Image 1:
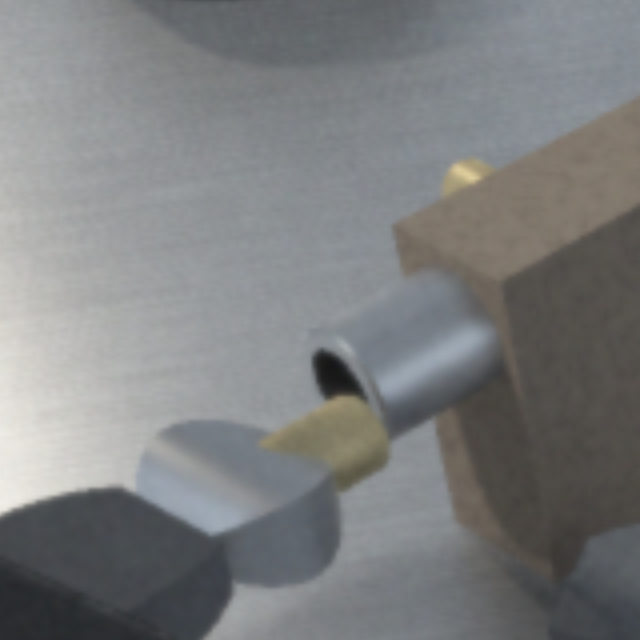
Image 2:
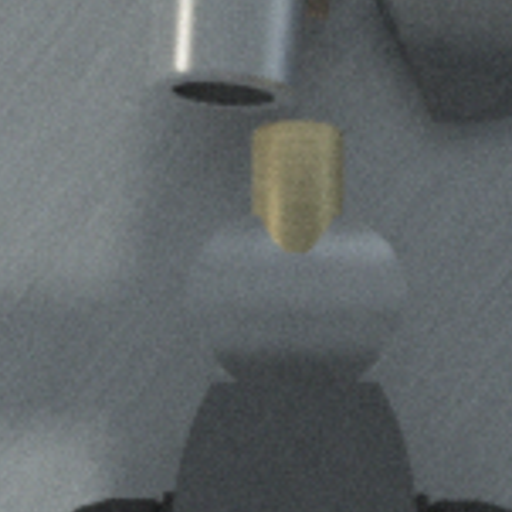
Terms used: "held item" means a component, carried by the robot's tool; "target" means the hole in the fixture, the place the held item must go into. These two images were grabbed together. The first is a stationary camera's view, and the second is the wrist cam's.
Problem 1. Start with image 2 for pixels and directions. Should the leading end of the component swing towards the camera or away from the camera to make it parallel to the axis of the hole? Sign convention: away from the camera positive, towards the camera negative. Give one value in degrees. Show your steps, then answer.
If it were straight, the component would be seen about 79° from end-on
It's seen about 76° from end-on
Its rear end leans 79 - 76 = 3° towards the camera, so its leading end points away from the camera
Answer: -3
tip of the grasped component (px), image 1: (363,431)
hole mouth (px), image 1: (341,391)
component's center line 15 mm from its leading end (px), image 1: (223,511)
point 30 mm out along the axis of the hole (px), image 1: (42,559)
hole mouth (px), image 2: (223,94)
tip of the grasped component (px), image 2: (298,132)
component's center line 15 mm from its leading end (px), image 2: (296,326)
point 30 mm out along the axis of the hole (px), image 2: (195,480)
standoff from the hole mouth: 2.4 mm
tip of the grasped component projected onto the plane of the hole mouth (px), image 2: (300,100)
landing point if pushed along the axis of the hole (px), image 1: (385,418)
